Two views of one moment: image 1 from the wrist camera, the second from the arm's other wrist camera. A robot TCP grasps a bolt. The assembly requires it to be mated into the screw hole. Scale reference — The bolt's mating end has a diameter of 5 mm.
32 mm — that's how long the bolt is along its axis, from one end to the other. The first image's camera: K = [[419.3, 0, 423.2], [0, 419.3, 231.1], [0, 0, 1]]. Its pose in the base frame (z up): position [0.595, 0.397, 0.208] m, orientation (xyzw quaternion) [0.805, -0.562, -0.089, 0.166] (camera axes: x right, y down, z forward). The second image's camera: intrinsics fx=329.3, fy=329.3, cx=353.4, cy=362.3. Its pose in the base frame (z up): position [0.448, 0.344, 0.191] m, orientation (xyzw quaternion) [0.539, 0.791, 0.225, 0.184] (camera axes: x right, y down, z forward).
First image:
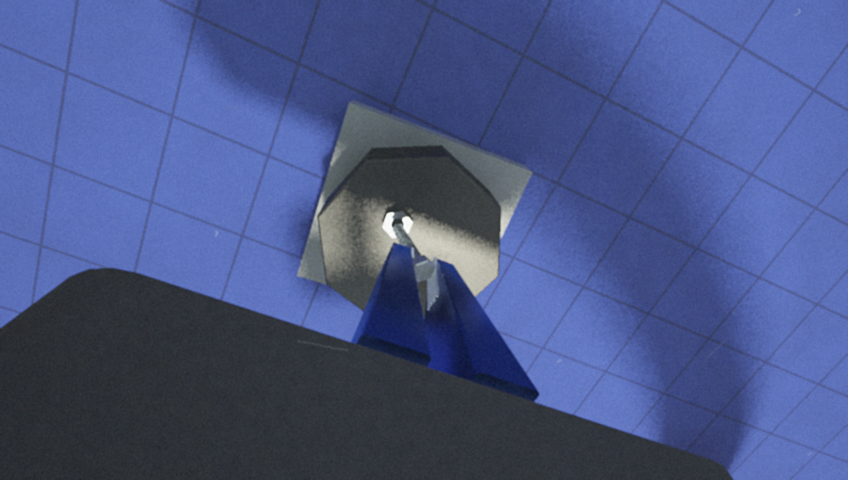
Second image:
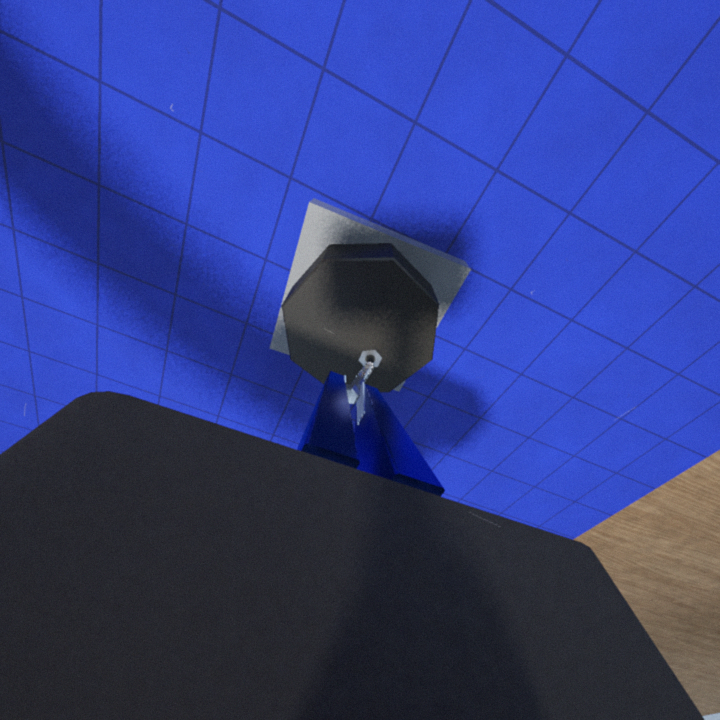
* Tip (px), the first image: (397, 228)
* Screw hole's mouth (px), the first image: (397, 224)
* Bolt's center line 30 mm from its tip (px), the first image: (422, 269)
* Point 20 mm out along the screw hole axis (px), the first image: (396, 243)
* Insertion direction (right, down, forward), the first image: [-0.04, -0.37, 0.93]
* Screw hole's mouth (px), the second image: (370, 359)
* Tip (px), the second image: (369, 366)
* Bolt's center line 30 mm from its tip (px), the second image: (349, 394)
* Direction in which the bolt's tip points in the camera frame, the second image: [0.33, -0.41, 0.85]
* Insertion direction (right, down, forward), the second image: [0.05, -0.55, 0.83]
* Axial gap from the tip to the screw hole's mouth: 5.9 mm
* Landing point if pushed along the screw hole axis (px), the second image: (369, 359)
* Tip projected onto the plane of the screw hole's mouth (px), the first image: (398, 223)
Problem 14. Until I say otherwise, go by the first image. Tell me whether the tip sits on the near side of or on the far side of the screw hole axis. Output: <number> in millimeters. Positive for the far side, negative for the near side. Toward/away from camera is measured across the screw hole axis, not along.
-0.5
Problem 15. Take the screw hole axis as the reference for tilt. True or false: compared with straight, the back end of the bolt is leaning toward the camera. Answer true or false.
false
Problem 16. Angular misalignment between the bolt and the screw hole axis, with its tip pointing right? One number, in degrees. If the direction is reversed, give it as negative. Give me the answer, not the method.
-17
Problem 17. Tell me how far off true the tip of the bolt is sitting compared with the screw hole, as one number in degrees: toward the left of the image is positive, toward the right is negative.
17°
